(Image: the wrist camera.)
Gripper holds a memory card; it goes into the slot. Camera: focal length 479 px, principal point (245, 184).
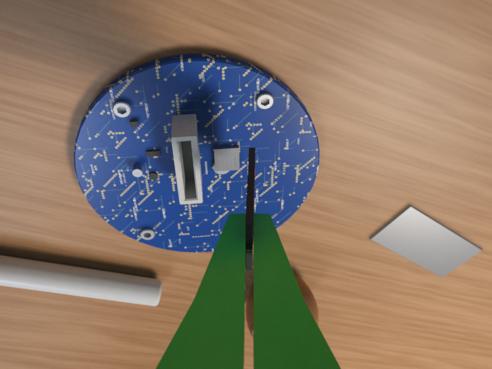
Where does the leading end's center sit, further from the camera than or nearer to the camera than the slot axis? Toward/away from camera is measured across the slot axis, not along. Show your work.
Leading end at (251, 173), slot at (187, 172)
Gap along the axis ≈ 5.5 mm
Pushed straight in, it lands at (250, 163)
Its miss has a component of 3.4 px nearer to the camera
Scale that way ≈ 2.21 px/mm
Offset = 3.4 / 2.21 = 1.5 mm
=> nearer
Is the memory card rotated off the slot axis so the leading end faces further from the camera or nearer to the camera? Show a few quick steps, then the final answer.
If it were straight, the memory card would be seen about 40° from end-on
It's seen about 45° from end-on
Its tail end leans 45 - 40 = 5° further from the camera, so its leading end points nearer to the camera
=> nearer
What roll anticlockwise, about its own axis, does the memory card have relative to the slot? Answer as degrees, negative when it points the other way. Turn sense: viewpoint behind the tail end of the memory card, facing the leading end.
0
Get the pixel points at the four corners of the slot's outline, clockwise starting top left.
(178, 142), (190, 141), (196, 199), (185, 199)
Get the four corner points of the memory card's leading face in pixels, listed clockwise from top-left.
(249, 147), (255, 147), (254, 196), (248, 196)
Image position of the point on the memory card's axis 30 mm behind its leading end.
(249, 243)
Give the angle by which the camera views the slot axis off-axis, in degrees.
39 degrees
